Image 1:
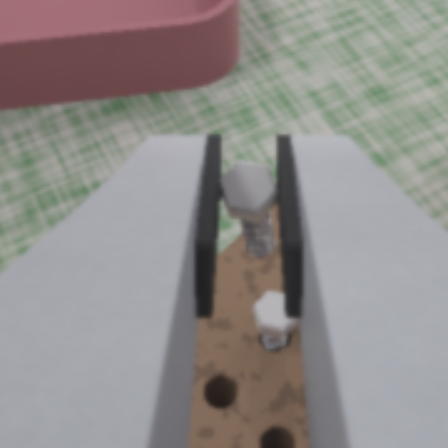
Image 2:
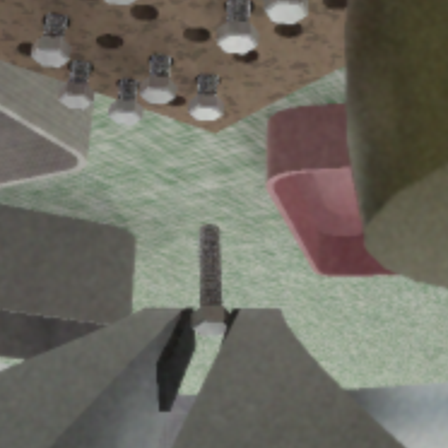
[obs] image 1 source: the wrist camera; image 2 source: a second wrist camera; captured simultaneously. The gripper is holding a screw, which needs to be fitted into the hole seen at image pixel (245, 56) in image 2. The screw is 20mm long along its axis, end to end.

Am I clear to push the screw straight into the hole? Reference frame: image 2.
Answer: Not yet. Tilt the screw's rear end 3.2° left and 15.3° farther from the camera, pivoting on its tip. Move the screw 0.5 cm right and 0.4 cm closer to the camera. Then push it straight in.

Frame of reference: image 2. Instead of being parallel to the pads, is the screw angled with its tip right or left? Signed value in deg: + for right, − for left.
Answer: -4.8
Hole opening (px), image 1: (220, 391)
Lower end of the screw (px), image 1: (260, 244)
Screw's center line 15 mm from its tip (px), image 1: (251, 201)
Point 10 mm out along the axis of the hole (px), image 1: (219, 359)
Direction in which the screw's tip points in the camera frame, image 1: [0.08, 0.55, 0.83]
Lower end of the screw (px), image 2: (209, 229)
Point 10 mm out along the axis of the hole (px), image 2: (244, 101)
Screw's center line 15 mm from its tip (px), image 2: (211, 303)
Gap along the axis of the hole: 3.4 cm
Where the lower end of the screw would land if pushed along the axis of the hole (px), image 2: (217, 66)
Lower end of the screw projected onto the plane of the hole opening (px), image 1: (258, 369)

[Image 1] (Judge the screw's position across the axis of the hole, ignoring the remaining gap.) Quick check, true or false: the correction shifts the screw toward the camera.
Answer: True
